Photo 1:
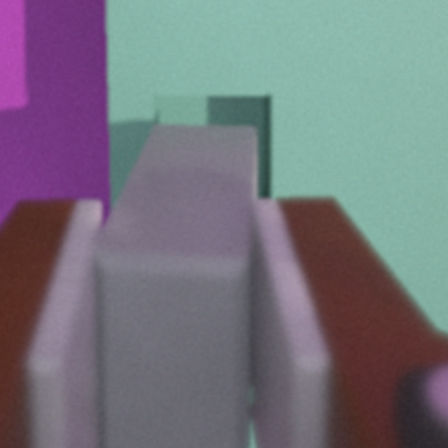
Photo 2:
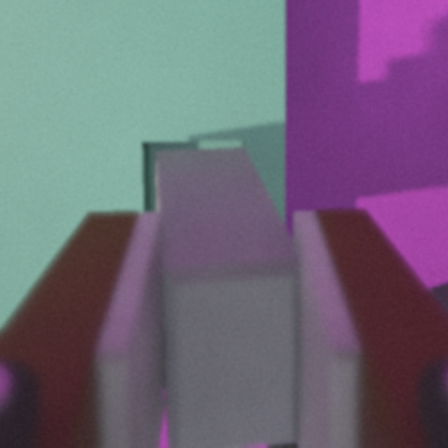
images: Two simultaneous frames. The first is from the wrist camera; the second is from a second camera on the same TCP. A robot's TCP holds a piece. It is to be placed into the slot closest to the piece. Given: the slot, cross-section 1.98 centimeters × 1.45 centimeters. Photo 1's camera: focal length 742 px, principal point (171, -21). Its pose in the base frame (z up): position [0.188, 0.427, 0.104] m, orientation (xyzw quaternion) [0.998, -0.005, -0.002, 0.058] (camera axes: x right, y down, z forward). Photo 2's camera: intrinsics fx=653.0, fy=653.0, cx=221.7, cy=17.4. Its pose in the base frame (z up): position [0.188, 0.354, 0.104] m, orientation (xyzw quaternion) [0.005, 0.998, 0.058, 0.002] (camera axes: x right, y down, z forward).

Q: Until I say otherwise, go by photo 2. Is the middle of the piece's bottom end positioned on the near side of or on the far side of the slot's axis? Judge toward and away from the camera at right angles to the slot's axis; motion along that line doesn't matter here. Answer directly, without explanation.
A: Near side
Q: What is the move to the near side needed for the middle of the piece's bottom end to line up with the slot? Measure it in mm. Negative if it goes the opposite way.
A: -1.4
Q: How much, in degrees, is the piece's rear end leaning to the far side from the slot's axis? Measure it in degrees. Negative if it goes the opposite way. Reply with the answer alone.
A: -0.8
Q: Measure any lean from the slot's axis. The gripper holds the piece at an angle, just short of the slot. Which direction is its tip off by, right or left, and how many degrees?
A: Left, 7.2 degrees
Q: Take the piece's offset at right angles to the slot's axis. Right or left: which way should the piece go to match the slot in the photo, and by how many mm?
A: Left, 0.9 mm
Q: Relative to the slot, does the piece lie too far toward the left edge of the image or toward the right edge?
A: It lies too far toward the right edge.
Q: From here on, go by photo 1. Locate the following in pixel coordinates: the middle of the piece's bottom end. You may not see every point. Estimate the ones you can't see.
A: (206, 192)
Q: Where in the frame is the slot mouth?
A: (213, 172)
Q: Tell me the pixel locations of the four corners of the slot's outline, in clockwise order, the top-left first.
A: (154, 96), (272, 95), (271, 247), (156, 248)
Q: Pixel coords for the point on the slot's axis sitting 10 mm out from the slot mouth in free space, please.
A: (218, 206)
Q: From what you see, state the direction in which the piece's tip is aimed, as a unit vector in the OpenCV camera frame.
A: [0.13, -0.12, 0.98]
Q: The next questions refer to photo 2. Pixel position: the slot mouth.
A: (194, 208)
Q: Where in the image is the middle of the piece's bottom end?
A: (200, 207)
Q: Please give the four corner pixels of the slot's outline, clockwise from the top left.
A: (141, 141), (244, 140), (245, 273), (145, 274)
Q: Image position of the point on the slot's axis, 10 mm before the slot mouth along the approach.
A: (190, 240)
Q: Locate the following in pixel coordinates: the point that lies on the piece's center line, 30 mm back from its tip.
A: (229, 336)
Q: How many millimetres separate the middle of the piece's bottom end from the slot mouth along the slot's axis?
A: 2.9 mm
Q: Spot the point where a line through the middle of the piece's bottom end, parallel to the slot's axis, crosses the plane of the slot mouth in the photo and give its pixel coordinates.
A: (201, 199)
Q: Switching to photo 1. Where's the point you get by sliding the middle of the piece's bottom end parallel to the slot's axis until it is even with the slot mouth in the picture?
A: (205, 182)
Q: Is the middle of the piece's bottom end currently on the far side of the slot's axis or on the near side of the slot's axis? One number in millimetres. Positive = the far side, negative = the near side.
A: 1.2
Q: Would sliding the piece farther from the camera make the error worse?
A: Yes
